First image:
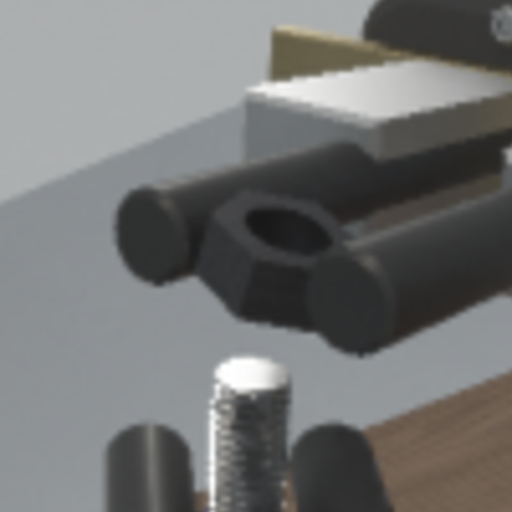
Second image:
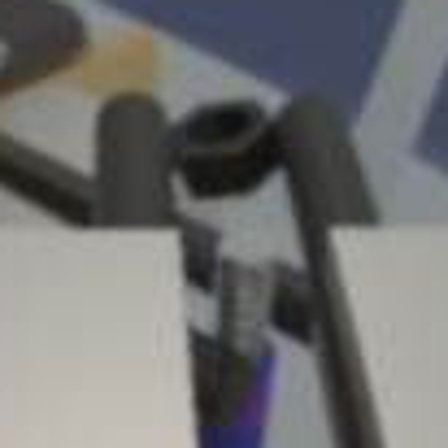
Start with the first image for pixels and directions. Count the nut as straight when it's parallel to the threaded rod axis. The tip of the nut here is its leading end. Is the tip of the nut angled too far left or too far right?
Too far left
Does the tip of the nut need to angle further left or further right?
Further right
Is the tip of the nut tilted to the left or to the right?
The tip is tilted to the left.
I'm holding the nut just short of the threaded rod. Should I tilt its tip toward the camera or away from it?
Toward the camera.
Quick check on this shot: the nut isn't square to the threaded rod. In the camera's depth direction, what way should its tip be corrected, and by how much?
Toward the camera, 10°
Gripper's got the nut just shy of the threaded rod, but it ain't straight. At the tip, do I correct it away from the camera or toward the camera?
Toward
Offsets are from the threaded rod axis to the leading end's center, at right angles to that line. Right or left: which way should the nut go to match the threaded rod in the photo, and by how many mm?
Left, 1.0 mm
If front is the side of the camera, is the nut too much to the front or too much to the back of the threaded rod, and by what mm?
Too much to the front, 3.3 mm.
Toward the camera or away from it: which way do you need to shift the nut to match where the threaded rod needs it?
Away
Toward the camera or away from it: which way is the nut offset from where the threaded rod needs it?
Toward
